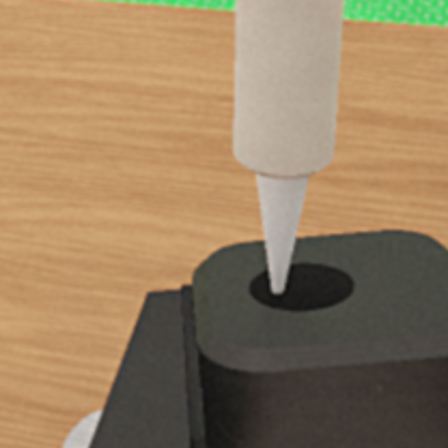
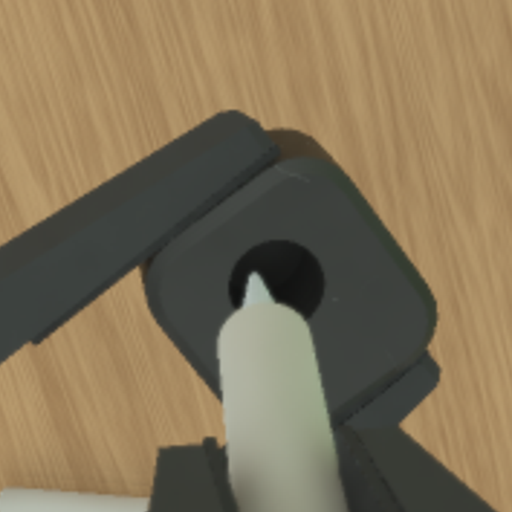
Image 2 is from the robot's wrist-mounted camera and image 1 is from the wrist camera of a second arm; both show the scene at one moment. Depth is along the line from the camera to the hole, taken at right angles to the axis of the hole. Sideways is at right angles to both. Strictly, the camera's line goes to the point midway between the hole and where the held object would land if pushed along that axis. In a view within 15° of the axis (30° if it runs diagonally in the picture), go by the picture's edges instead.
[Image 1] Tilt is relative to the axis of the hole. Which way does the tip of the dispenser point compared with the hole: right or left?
Left
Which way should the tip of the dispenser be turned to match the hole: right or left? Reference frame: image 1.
Right
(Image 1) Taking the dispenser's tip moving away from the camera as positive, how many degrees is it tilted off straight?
8°
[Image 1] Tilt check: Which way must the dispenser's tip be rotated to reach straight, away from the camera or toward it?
The tip must be rotated 8° toward the camera.
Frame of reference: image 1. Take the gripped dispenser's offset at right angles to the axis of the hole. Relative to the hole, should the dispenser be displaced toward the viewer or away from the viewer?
Away from the viewer
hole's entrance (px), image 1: (301, 286)
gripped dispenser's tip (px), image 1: (277, 289)
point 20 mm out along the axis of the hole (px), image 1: (294, 122)
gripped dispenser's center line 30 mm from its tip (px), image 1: (288, 45)
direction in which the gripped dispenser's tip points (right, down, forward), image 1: [-0.01, 0.89, 0.46]
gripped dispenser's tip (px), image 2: (254, 277)
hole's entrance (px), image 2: (276, 286)
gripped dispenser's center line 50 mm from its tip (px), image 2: (288, 502)
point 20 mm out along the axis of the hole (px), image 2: (304, 340)
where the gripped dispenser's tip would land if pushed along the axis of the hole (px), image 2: (253, 276)
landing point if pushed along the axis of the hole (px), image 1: (278, 294)
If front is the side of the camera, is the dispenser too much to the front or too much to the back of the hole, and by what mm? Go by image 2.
Too much to the front, 2.6 mm.
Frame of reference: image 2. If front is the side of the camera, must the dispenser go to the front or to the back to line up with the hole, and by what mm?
To the back, 2.6 mm.
